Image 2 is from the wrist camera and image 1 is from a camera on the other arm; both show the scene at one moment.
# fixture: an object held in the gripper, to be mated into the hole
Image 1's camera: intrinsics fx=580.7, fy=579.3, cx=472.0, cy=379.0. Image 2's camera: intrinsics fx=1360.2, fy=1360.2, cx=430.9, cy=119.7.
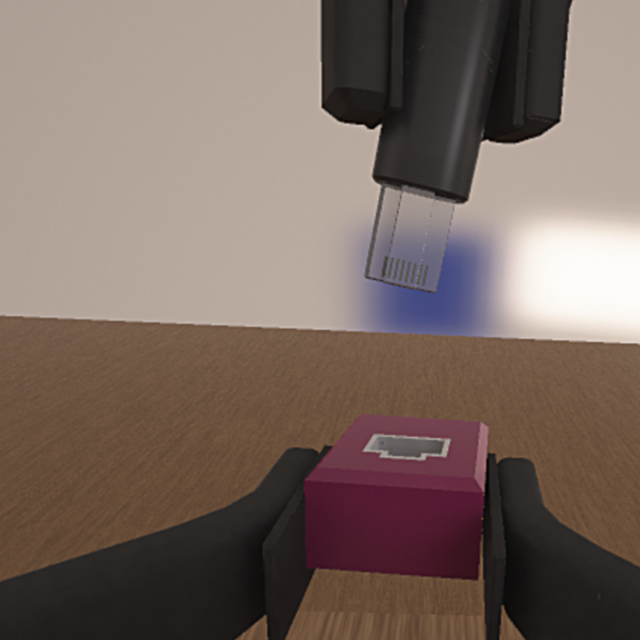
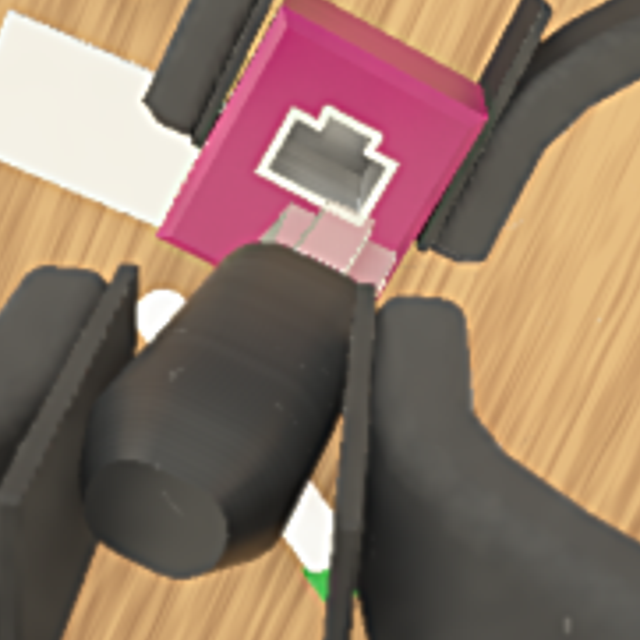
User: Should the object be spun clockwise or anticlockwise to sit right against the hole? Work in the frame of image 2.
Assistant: clockwise

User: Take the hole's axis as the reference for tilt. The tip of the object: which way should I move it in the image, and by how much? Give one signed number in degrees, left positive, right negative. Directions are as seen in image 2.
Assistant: 10°

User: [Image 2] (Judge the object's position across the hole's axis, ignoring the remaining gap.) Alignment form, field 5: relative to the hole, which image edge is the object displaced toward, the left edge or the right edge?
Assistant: Right edge
